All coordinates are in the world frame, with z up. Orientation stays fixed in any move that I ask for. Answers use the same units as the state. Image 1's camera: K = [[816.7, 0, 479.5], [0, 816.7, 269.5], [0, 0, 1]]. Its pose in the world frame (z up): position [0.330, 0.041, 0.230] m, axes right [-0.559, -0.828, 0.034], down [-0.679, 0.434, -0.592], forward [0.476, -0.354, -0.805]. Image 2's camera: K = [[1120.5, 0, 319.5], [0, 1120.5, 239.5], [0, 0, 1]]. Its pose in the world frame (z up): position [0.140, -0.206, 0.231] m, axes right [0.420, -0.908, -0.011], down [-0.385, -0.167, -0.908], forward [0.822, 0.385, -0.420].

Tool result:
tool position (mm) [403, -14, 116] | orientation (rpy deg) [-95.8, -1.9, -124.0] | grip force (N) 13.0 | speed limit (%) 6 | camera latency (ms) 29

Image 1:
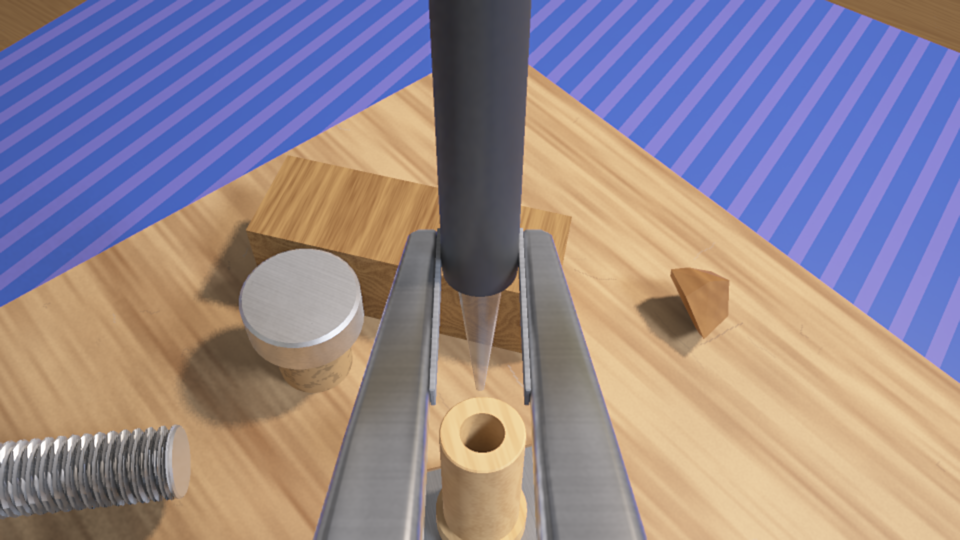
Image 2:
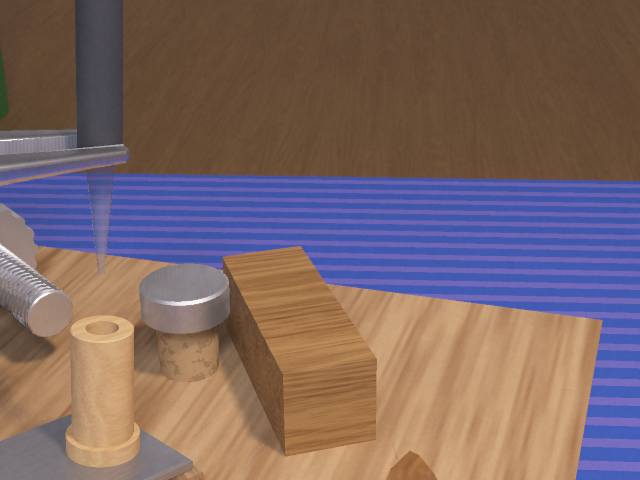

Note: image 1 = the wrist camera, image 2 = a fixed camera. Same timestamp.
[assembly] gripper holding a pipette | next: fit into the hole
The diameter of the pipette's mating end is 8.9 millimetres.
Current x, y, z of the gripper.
[403, -14, 116]
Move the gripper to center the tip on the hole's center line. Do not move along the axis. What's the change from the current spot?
[0, -1, 0]
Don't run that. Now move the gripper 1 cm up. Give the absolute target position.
[403, -14, 126]
